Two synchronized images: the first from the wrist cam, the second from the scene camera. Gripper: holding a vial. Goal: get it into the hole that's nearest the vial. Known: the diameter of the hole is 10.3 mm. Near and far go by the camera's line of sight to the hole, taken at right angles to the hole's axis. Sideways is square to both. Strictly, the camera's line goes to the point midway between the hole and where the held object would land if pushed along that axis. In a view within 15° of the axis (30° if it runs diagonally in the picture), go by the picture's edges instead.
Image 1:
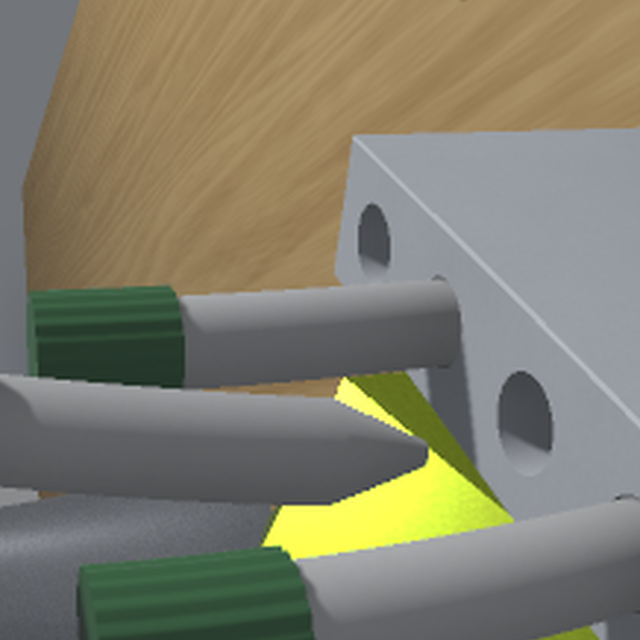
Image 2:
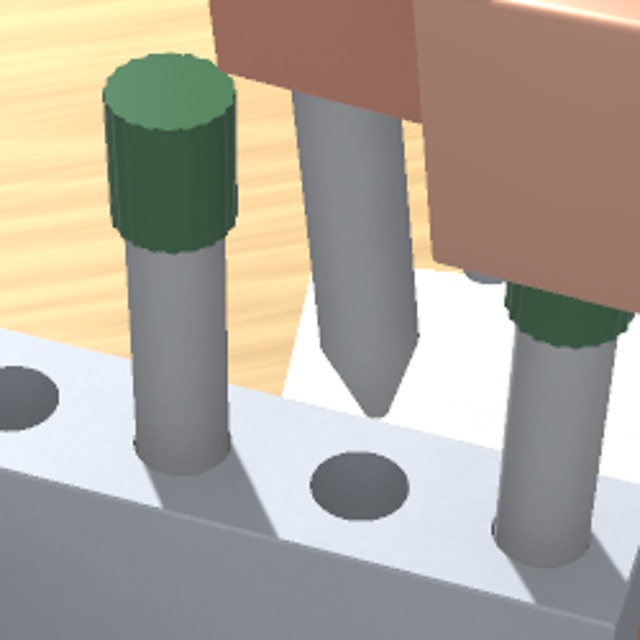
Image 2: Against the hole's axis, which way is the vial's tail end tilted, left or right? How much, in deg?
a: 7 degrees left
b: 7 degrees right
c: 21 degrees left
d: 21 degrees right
a

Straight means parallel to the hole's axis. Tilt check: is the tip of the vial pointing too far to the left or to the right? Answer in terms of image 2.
right

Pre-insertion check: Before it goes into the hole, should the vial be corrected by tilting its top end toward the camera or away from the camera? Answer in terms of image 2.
Its top end should be tilted 6° toward the camera.

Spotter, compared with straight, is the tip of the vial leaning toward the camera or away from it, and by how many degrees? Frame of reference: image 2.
Toward the camera, 6°

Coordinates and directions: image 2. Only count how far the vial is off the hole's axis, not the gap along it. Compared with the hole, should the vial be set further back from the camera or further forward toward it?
Further back

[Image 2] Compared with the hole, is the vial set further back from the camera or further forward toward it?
Further forward

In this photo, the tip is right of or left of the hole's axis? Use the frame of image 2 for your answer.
Right

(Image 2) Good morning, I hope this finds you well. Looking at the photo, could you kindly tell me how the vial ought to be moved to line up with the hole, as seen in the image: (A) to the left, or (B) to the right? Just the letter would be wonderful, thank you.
A
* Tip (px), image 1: (423, 454)
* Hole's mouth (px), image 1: (524, 423)
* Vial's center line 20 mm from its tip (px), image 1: (204, 446)
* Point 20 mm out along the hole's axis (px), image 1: (329, 451)
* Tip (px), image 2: (376, 411)
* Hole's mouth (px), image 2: (359, 485)
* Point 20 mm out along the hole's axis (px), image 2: (365, 339)
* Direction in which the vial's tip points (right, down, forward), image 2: [0.07, 0.76, 0.65]
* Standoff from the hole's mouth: 11 mm
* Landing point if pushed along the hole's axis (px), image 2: (372, 492)
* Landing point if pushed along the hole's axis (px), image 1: (530, 437)

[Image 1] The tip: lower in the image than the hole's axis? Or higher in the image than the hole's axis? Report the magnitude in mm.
1 mm lower
